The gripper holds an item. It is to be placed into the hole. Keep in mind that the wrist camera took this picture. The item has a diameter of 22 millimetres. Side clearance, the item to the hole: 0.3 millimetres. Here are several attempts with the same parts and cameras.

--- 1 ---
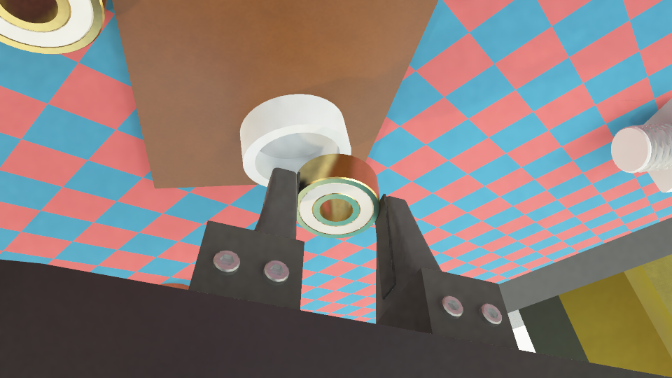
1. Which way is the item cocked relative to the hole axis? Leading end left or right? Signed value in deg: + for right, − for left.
9
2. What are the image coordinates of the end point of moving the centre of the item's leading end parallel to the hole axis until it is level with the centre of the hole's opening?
(330, 162)

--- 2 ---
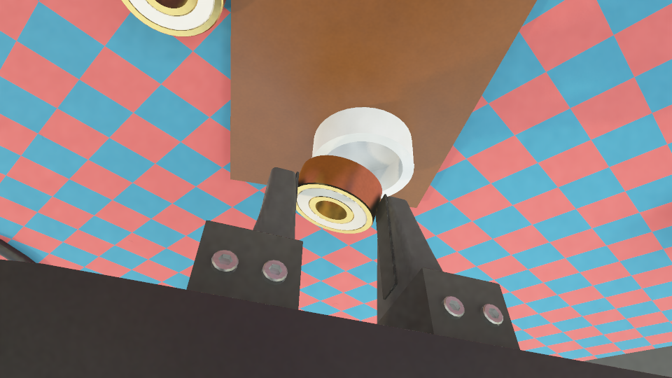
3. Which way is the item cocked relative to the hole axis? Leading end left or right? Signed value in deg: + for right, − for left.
15
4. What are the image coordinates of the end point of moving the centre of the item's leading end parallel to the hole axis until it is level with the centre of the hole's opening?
(342, 160)

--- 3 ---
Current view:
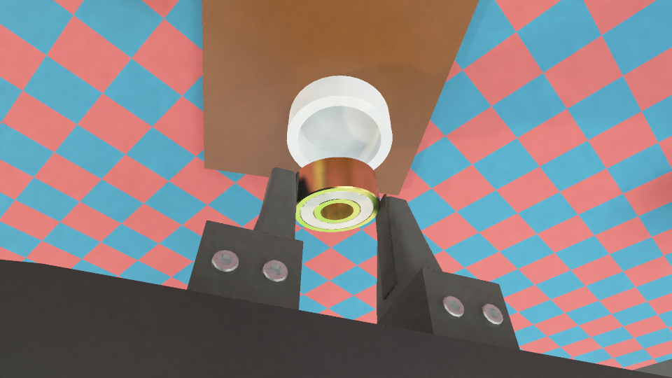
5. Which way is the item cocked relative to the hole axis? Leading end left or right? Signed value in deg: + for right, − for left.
-5
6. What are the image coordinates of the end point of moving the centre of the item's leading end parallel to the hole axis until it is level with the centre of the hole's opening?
(334, 156)

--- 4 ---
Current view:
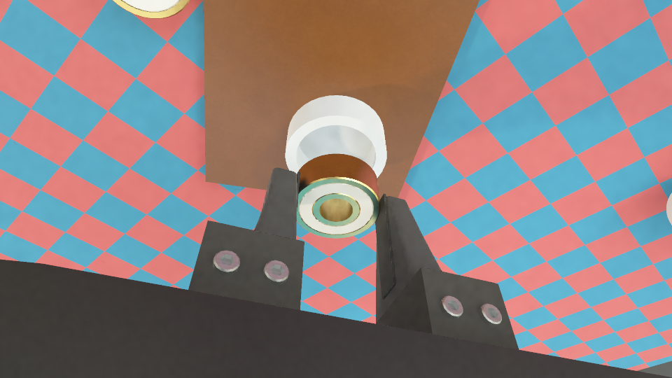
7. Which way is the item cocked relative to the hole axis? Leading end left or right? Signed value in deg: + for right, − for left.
0
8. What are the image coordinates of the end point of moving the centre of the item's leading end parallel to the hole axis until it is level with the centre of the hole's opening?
(336, 158)

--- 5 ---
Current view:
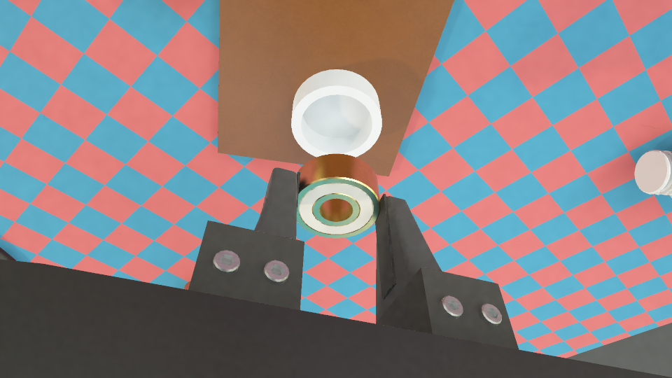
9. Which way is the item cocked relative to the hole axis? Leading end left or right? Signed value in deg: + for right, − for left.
1
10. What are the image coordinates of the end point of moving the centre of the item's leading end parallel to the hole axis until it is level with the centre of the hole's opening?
(334, 120)

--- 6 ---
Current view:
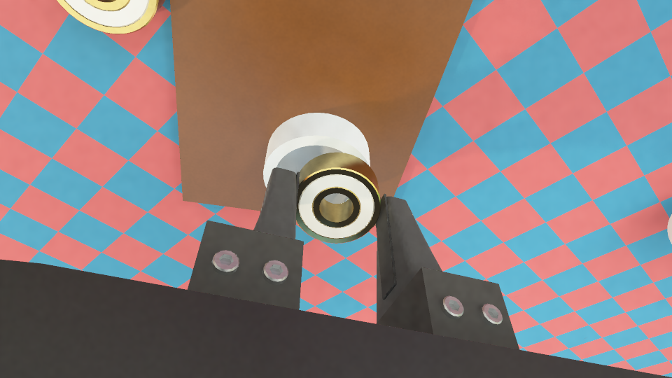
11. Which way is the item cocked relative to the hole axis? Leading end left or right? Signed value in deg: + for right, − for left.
1
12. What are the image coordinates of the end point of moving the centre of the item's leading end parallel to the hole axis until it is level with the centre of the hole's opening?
(336, 182)
